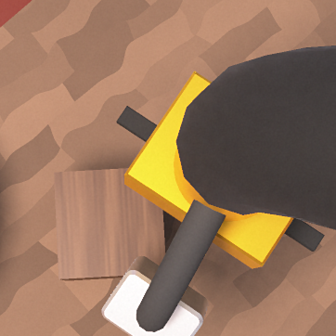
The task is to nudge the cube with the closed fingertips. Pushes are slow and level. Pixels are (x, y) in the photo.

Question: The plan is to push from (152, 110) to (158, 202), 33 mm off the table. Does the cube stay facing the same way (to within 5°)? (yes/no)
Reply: no
